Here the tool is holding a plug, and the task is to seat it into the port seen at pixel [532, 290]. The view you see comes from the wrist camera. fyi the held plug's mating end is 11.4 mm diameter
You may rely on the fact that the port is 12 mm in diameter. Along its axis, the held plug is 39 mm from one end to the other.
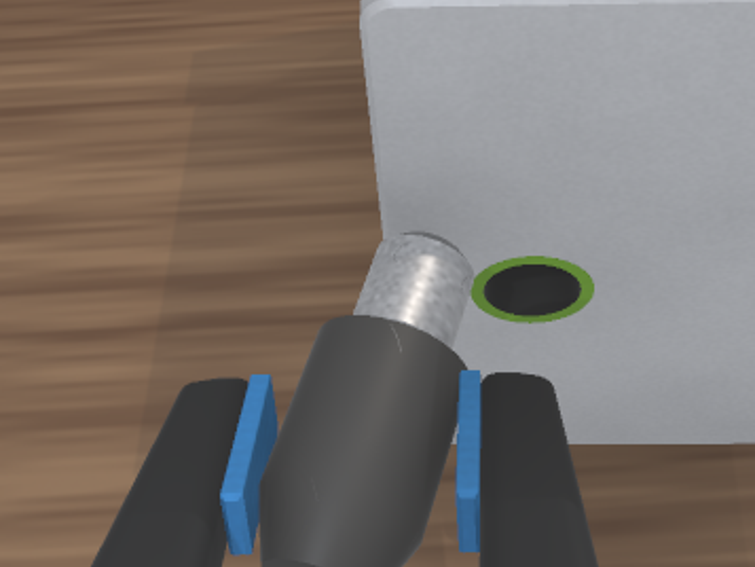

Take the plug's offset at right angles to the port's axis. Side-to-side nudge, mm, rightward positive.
12 mm
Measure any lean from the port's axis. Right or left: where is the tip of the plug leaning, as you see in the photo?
right
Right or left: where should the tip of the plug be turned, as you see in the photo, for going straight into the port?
left
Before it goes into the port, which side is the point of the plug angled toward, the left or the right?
It's angled toward the right.
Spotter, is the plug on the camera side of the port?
Yes
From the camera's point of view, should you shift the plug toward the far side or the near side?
The far side
